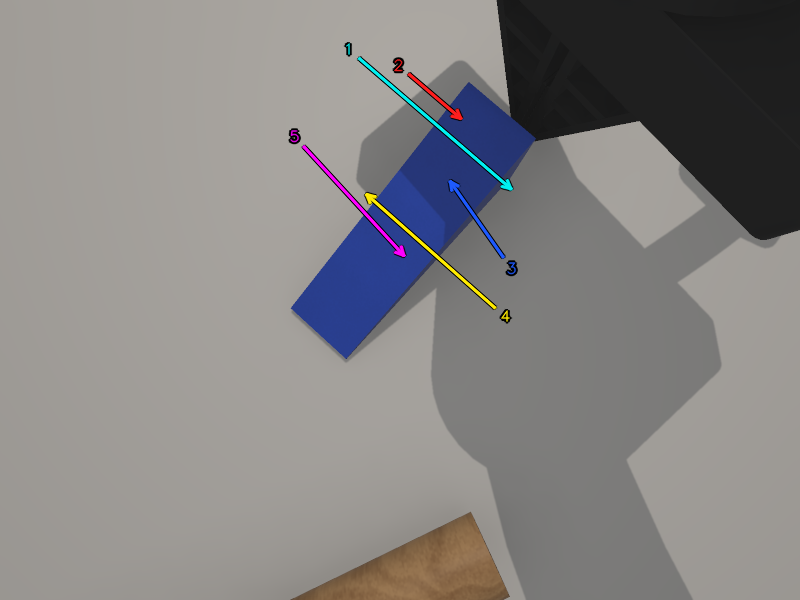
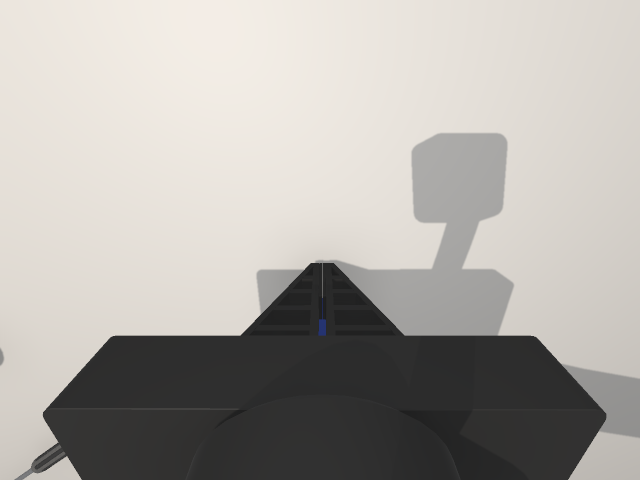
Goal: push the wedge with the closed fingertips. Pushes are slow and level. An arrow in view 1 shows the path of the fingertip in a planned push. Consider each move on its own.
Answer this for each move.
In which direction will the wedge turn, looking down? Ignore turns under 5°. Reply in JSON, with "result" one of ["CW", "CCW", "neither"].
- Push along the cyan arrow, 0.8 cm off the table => {"result": "CW"}
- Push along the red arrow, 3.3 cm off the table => {"result": "CW"}
